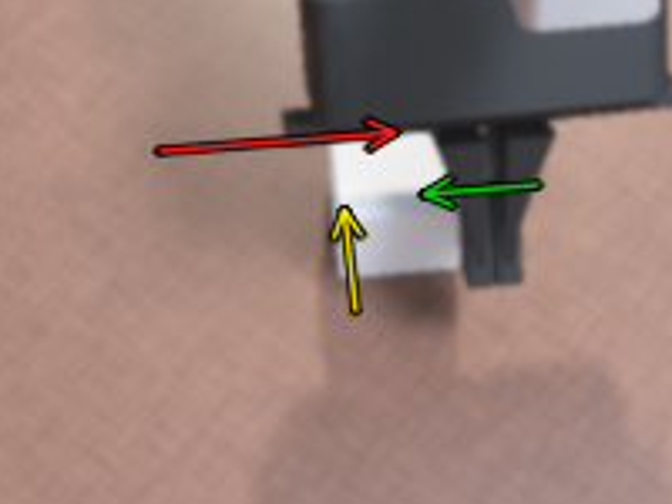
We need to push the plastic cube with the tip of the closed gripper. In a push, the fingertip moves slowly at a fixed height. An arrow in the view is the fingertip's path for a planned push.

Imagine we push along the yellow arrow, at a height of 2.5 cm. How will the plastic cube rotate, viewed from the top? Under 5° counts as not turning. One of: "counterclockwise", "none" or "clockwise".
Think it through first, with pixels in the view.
The push goes from [355, 311] to [344, 209].
In the view, it goes mostly up.
The center of mass is at [394, 192]. Projected to the push's height, it's at [395, 178].
The push's line passes left of the center of mass.
Pushing up, left of the center of mass, turns it clockwise.
Answer: clockwise
